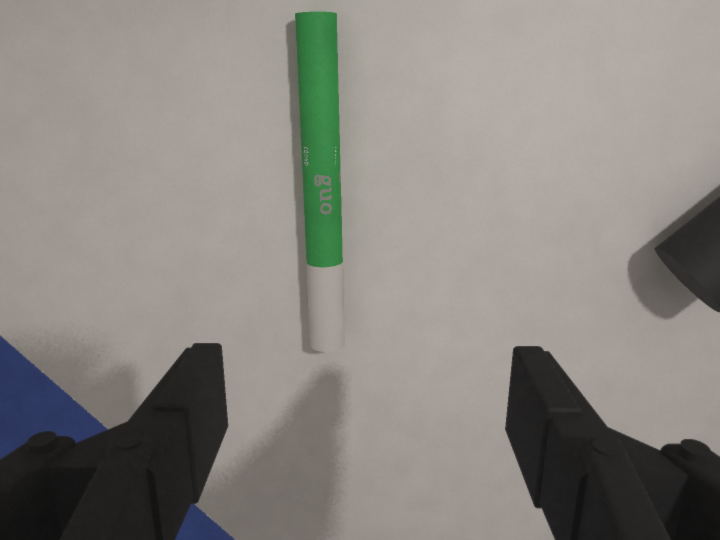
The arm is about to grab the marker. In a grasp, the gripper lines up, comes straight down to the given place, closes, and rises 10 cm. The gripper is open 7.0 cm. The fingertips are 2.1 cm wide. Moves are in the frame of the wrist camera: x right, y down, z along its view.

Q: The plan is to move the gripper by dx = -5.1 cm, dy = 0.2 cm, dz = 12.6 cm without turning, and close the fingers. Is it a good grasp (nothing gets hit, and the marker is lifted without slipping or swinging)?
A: No.

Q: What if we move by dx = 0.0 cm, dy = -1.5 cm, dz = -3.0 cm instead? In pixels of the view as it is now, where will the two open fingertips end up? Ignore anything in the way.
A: (191, 339) and (547, 343)

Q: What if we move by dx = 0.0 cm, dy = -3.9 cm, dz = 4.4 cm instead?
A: (256, 238) and (473, 240)

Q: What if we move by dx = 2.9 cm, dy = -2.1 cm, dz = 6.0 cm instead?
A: (348, 291) and (547, 292)

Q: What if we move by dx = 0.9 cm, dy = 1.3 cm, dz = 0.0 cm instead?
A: (263, 438) and (546, 442)

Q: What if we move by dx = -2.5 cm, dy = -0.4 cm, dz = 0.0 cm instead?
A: (127, 368) and (409, 371)

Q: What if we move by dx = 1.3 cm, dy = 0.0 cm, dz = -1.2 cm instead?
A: (271, 396) and (580, 400)

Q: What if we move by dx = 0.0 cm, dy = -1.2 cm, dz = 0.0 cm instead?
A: (225, 339) and (508, 342)

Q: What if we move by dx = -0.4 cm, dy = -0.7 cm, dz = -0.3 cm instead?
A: (206, 361) and (495, 365)
